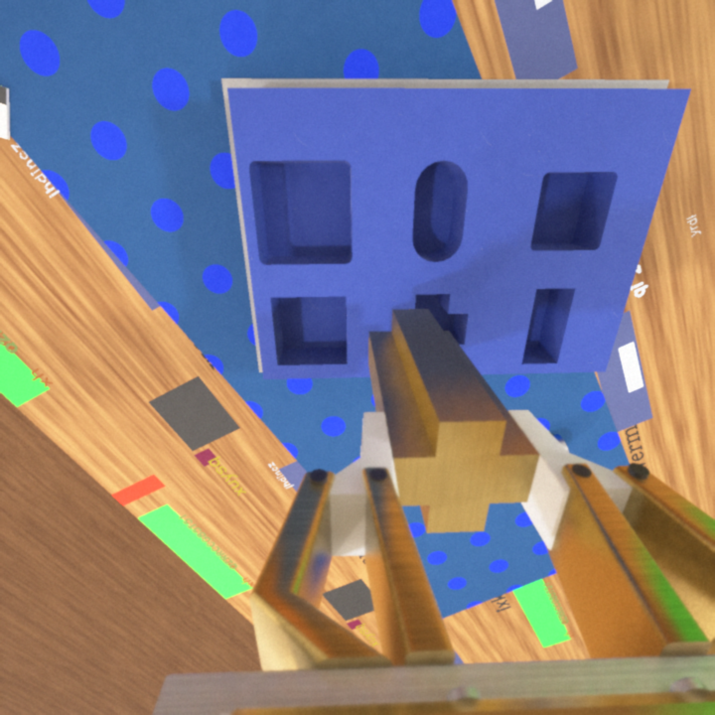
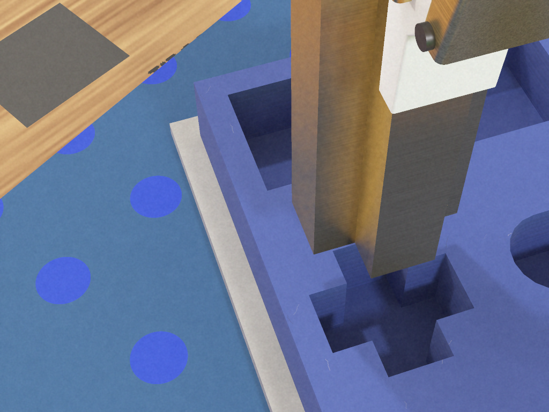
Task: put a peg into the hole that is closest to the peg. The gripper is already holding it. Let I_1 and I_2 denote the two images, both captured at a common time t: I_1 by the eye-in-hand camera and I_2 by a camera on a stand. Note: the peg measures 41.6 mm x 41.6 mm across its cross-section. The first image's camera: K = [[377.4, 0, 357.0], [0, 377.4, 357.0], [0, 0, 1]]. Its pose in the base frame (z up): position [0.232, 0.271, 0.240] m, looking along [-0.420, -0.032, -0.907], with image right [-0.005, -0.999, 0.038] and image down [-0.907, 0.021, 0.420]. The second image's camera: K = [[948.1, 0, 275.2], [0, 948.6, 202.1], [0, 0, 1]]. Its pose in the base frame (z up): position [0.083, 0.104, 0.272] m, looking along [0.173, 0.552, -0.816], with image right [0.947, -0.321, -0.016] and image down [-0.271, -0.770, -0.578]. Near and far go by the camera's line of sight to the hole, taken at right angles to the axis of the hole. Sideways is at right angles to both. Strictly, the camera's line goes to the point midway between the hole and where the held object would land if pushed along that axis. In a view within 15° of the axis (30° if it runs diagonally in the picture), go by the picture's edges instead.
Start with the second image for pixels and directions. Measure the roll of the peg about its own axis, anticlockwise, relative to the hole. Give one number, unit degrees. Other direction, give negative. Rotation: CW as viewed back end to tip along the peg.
-1

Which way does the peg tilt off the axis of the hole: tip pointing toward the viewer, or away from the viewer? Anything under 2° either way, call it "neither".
neither

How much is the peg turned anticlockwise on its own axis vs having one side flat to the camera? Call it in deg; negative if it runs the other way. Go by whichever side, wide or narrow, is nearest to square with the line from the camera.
27

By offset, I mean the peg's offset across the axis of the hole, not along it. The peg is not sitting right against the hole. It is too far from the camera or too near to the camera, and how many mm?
Too far from the camera, by 14.8 mm.

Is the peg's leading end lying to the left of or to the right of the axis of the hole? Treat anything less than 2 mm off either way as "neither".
left

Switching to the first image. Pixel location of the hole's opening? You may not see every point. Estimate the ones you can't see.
[430, 330]

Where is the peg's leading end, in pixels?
[407, 346]

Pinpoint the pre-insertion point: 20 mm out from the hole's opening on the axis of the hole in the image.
[438, 343]

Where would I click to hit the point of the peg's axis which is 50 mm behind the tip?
[428, 395]

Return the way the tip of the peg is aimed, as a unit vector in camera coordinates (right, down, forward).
[-0.04, -0.42, 0.91]

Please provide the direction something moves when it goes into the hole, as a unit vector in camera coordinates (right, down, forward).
[-0.04, -0.42, 0.91]

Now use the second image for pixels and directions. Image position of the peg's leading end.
[373, 207]

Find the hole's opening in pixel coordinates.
[391, 301]

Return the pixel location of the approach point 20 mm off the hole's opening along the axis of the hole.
[397, 264]

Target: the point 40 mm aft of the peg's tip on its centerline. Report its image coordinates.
[385, 113]

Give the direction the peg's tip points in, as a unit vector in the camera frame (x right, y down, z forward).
[0.02, 0.57, 0.82]

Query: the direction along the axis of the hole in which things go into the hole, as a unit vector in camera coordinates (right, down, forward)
[0.02, 0.58, 0.82]

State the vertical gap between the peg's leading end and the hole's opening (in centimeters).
2.40 cm

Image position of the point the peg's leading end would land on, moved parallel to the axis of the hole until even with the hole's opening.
[368, 254]

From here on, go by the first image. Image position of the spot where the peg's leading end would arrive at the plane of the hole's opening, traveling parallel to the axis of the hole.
[401, 330]
